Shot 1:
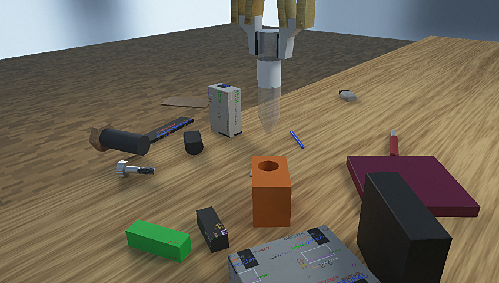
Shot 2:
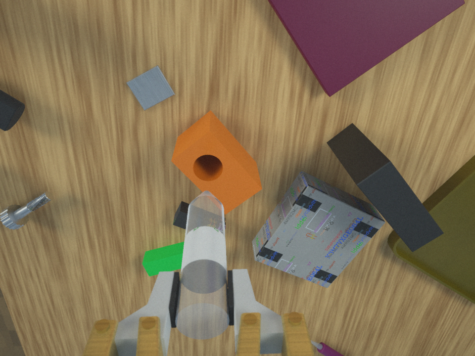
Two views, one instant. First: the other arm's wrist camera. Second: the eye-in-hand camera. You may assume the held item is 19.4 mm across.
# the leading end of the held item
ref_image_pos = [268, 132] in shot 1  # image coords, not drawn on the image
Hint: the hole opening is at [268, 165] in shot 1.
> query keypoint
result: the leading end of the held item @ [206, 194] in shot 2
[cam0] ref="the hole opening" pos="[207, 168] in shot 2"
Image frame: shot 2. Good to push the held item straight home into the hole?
Yes. It's lined up and straight, so slide it straight in.
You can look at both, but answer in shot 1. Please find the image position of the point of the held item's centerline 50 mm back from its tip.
[269, 78]
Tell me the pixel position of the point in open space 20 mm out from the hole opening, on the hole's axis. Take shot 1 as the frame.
[268, 146]
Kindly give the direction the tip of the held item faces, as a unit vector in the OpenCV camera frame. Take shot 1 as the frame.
[0.01, 0.90, 0.44]
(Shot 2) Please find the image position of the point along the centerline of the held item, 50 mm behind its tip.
[204, 250]
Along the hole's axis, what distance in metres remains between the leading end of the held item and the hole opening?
0.0338 m
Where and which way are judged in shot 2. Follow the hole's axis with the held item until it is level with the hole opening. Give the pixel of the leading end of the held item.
[207, 167]
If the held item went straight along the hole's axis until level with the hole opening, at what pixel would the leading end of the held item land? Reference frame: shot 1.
[268, 165]
